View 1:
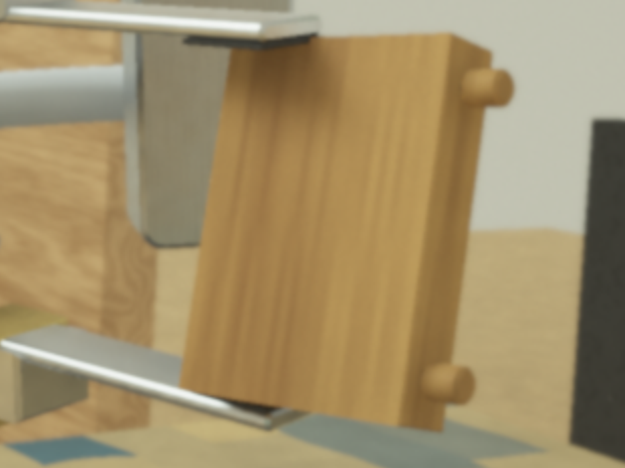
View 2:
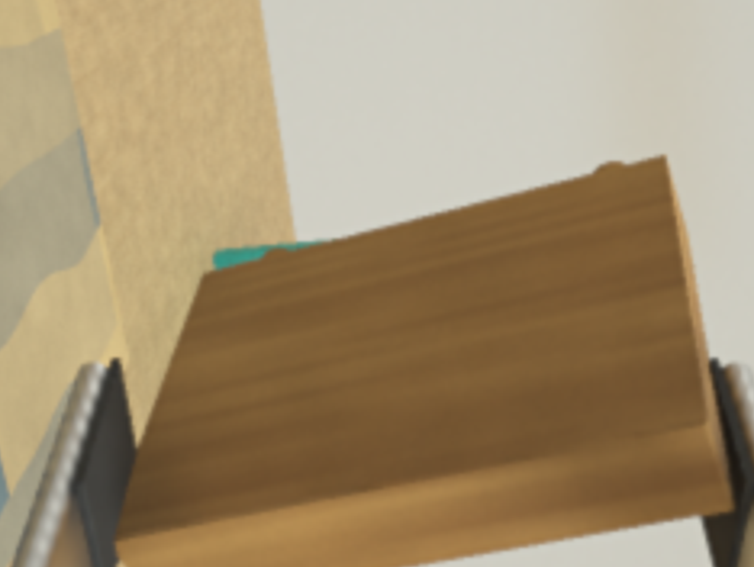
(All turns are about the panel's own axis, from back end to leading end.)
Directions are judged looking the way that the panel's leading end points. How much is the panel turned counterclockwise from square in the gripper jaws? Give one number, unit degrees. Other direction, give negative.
20

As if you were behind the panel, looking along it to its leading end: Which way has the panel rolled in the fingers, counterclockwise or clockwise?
counterclockwise

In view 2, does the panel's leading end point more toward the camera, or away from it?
away

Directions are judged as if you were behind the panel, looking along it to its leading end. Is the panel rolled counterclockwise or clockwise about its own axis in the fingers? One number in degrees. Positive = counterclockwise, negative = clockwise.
20

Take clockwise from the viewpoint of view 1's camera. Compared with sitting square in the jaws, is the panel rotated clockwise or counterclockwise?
clockwise
